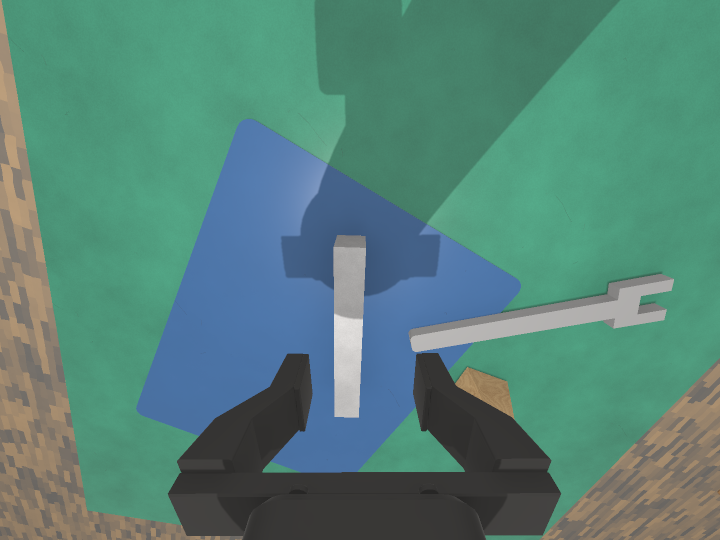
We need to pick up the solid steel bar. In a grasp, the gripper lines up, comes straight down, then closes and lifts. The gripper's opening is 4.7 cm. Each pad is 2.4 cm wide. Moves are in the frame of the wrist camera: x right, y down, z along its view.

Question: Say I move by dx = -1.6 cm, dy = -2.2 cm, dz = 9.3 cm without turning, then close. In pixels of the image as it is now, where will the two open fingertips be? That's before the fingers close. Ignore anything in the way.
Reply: (311, 301) and (370, 300)

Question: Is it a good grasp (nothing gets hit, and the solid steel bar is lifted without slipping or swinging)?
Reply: Yes.

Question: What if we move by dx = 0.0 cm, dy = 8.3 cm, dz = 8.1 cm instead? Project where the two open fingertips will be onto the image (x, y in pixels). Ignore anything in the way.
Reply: (330, 443) and (392, 443)

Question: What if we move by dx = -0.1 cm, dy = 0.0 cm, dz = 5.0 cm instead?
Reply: (323, 344) and (396, 343)
